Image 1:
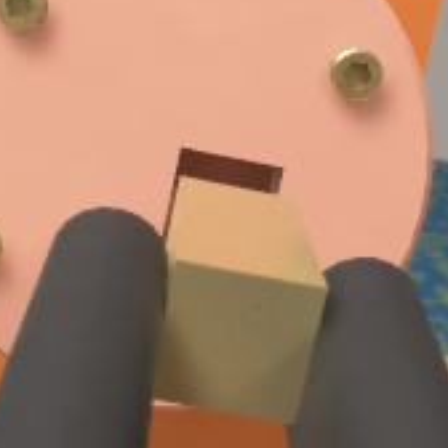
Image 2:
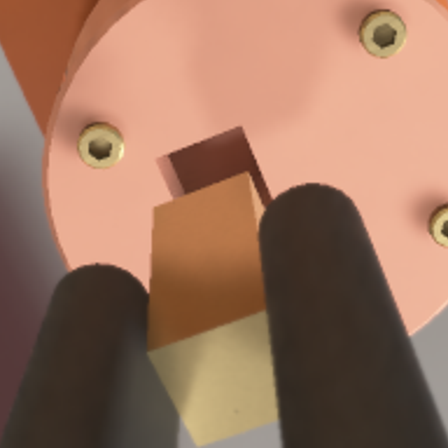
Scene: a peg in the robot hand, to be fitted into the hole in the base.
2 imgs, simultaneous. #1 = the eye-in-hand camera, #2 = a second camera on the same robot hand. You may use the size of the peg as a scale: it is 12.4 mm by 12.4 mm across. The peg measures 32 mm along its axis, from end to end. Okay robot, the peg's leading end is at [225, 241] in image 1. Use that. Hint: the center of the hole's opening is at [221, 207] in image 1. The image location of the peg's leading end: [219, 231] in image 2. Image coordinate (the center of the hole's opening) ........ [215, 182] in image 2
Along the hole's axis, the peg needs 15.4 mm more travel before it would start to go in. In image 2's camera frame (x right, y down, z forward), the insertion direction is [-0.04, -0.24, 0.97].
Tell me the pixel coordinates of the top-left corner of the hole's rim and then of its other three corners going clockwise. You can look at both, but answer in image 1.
[180, 146], [284, 167], [261, 266], [159, 246]
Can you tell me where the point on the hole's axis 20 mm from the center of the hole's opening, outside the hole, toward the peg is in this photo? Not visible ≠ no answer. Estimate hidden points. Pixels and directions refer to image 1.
[225, 253]
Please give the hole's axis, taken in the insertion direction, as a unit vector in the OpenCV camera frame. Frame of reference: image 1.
[-0.02, -0.06, 1.00]
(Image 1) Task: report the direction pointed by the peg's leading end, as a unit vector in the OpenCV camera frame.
[-0.02, -0.05, 1.00]
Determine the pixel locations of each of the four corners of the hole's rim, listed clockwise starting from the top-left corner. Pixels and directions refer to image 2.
[154, 158], [241, 125], [274, 204], [190, 236]
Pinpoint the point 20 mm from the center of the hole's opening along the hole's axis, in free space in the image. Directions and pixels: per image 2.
[221, 248]
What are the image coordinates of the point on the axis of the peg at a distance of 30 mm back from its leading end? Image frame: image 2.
[231, 368]
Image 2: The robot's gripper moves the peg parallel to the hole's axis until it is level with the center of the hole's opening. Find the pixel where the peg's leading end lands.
[214, 182]
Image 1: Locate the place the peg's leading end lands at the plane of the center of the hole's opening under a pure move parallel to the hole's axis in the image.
[222, 207]
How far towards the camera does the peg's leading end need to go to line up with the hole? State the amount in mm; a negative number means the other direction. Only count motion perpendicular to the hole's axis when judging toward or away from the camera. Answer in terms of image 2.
0.0
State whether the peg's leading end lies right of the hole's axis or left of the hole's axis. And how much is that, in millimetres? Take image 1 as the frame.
Right, 0.1 mm
